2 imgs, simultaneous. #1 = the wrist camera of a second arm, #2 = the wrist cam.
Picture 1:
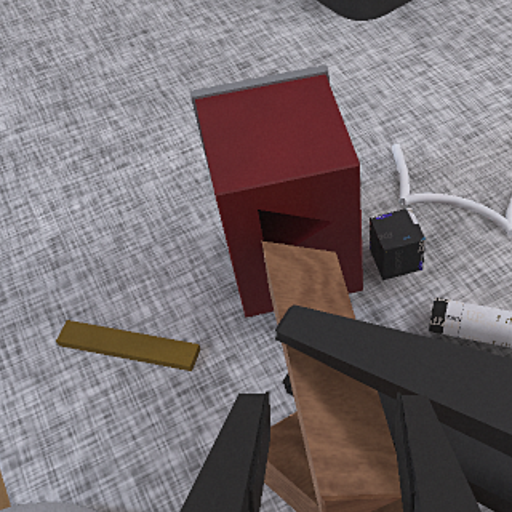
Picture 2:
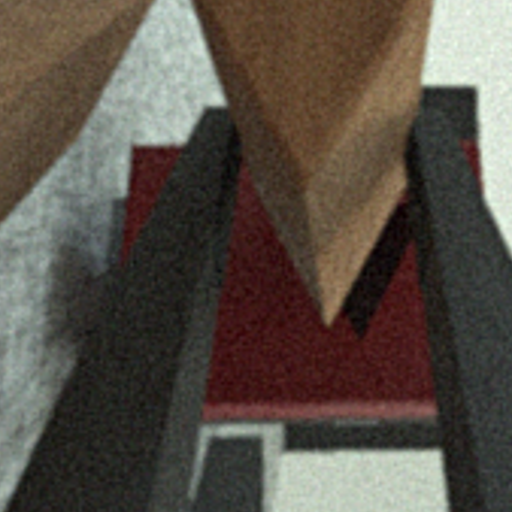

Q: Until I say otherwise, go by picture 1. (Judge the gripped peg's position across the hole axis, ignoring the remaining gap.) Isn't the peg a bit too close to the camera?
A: No
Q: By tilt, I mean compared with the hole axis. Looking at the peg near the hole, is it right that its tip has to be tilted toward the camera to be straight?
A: No
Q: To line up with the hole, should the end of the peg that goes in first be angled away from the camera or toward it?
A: away
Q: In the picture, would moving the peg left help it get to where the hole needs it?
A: No
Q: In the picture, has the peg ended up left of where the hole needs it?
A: Yes
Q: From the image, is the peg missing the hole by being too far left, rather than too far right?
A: Yes
